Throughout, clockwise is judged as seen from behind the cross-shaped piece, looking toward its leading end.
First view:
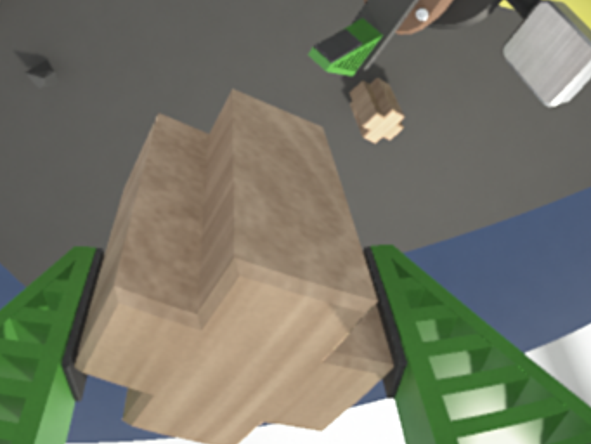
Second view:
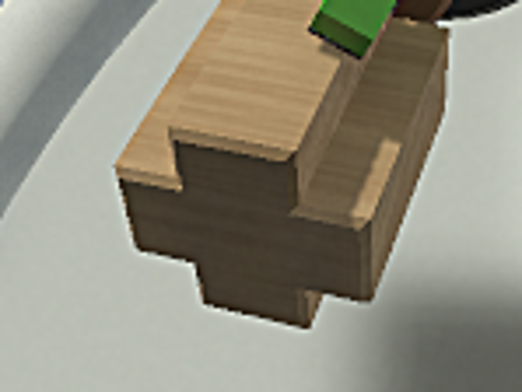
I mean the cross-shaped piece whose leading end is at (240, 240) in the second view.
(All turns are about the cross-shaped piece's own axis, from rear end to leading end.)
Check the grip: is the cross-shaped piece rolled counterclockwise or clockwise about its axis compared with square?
clockwise
